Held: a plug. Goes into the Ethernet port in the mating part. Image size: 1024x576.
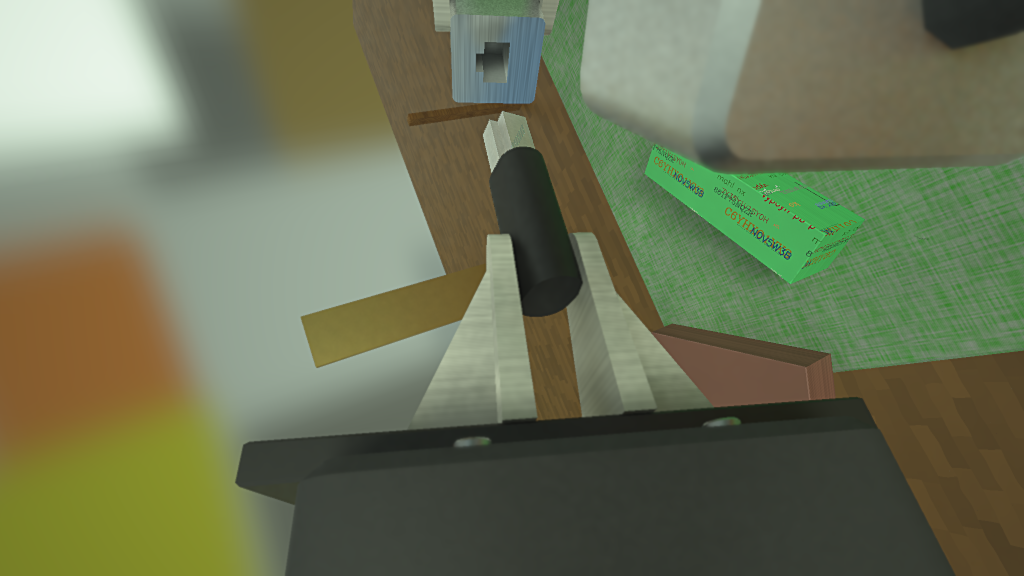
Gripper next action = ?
Swing the plug's rear end 5 deg to the left, pivoting on its tip. Twist it 19 deg anticlockwise, as seen from its rear end. Move the plug 4.9 mm toward the viewer. Then push it straight in.
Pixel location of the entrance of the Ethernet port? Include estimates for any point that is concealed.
(496, 63)
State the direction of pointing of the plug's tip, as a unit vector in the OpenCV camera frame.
[-0.19, -0.84, 0.51]
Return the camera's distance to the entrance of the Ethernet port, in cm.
14.1 cm
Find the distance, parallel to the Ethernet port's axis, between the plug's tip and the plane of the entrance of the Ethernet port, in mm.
23.2 mm
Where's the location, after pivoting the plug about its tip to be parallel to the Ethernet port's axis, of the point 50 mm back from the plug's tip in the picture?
(525, 291)
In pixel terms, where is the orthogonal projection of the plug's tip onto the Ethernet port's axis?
(502, 116)
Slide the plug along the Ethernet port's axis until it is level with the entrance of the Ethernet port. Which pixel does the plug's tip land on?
(498, 79)
